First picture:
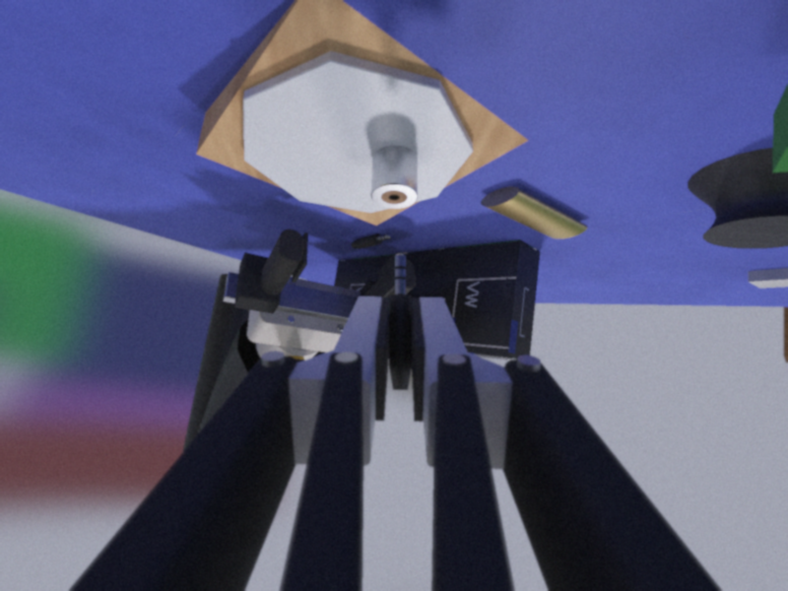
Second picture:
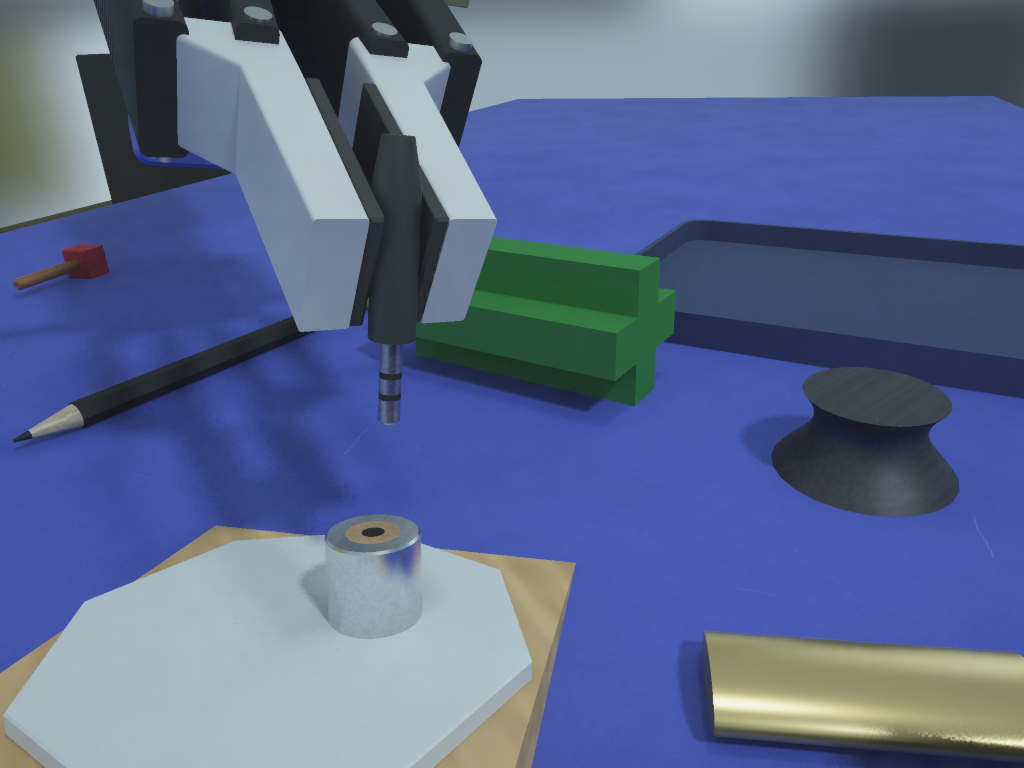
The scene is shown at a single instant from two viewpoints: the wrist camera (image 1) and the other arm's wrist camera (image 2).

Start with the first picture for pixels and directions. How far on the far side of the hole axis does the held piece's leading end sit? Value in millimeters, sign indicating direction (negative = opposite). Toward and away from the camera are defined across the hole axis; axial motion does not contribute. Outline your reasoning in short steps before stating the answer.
The first picture: tip at (400, 254), hole at (394, 197)
The second picture: tip at (388, 422), hole at (373, 532)
Let g be the gap along the axis, d the offset away from the first picture's camera, and s the offset to the right in the first picture
s ≈ 2.3 mm
In the first picture it looks 18.5 mm out along the axis: 0.86 g + 0.51 d = 18.5
In the second picture it looks 17.0 mm out along the axis: 0.91 g - 0.39 d + 0.12 s = 17.0
Solving: g = 19.7 mm, d = 3.1 mm
=> 3.1
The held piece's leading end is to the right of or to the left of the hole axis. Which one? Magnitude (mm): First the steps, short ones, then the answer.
Tip at (400, 254), hole at (394, 197)
Gap along the axis ≈ 19.7 mm
Pushed straight in, it lands at (400, 202)
Its miss has a component of 6.6 px right
Scale that way ≈ 2.92 px/mm
Offset = 6.6 / 2.92 = 2.3 mm
=> Right, 2.3 mm
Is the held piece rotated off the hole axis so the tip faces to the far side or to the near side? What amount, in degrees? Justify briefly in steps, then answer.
Tip at (400, 254)
30 mm back along its center line: (400, 345)
If it were straight, that would be at (398, 344)
The difference has a component of 2.5 px to the far side
At about 0.64 px/mm, that's 2.5 / 0.64 = 3.9 mm
Its tail end leans asin(3.9 / 30) = 7° that way, so its tip points to the near side
=> Near side, 7 deg
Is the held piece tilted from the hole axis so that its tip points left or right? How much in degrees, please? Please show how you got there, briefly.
Tip at (400, 254)
30 mm back along its center line: (400, 345)
If it were straight, that would be at (398, 344)
The difference has a component of 1.7 px right
At about 3.19 px/mm, that's 1.7 / 3.19 = 0.5 mm
Its tail end leans asin(0.5 / 30) = 1° that way, so its tip points left
=> Left, 1 deg
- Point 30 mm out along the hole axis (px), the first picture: (392, 280)
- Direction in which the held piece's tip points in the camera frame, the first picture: [0.00, -0.98, 0.19]
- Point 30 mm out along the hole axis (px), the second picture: (366, 356)
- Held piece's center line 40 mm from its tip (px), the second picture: (397, 162)
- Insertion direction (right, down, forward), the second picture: [-0.01, 0.97, 0.23]
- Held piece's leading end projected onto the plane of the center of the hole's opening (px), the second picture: (392, 536)
